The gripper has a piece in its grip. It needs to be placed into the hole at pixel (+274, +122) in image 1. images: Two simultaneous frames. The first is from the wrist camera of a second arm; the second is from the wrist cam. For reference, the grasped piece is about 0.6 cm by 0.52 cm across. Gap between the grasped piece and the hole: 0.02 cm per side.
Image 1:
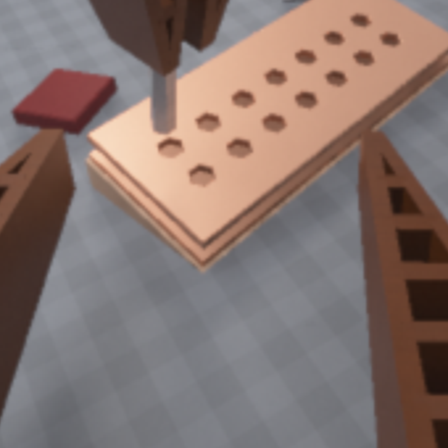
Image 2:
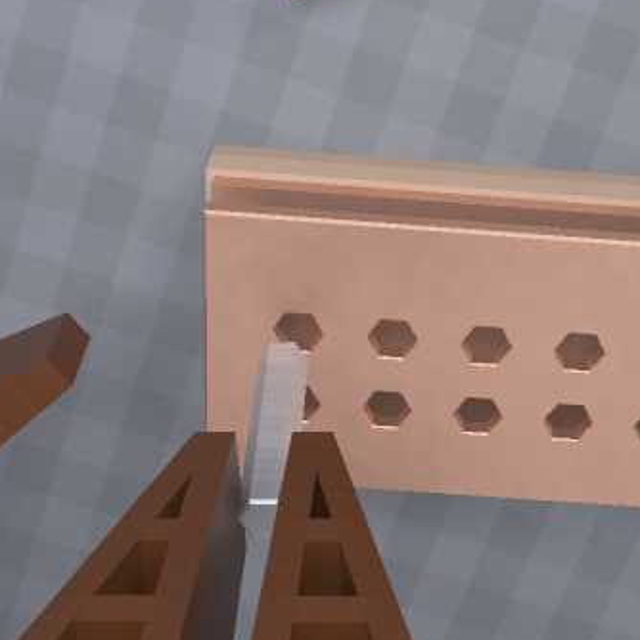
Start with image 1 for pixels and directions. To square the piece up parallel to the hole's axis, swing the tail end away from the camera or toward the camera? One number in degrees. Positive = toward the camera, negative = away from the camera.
2
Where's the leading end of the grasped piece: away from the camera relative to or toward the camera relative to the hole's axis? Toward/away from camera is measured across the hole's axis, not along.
toward
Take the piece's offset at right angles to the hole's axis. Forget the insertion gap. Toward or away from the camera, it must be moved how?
Away from the camera
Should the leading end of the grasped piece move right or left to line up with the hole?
right
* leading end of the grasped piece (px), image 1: [163, 127]
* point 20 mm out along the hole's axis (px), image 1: [281, 65]
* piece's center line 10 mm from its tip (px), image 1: [163, 96]
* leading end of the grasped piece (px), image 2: [283, 358]
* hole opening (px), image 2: [477, 416]
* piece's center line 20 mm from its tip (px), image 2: [272, 457]
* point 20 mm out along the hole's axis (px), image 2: [481, 513]
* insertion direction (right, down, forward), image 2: [0.01, -0.54, 0.84]
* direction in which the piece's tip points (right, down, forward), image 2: [-0.02, -0.53, 0.85]
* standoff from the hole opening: 7 mm
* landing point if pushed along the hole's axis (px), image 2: [289, 326]
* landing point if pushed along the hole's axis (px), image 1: [164, 147]
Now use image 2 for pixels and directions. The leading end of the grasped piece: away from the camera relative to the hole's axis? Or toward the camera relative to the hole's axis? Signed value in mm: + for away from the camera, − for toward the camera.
-12
